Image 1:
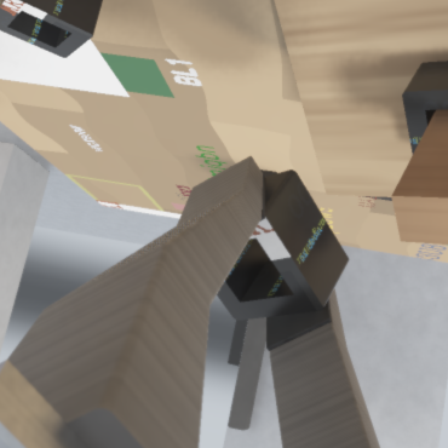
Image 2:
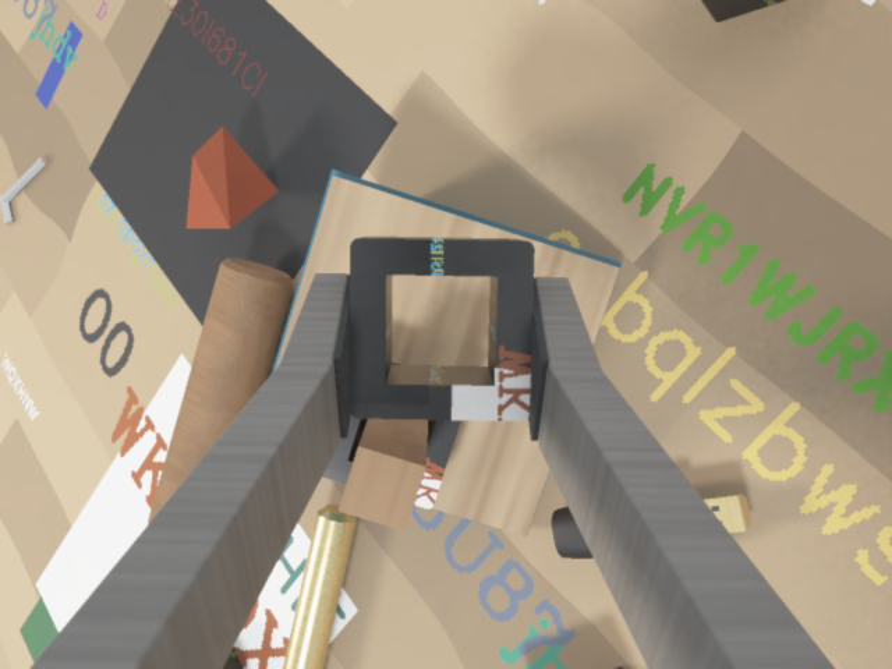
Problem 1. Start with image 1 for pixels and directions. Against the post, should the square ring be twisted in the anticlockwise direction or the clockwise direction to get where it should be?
clockwise
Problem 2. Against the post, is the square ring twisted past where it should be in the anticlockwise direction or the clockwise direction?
anticlockwise
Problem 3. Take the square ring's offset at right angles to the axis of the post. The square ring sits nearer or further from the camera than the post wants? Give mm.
Further, 20.0 mm.
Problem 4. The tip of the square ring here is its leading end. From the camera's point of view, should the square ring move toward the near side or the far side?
Toward the near side.
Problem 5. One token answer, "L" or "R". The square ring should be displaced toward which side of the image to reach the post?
R
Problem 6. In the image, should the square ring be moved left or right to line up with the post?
Right
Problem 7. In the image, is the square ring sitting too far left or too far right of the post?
Left
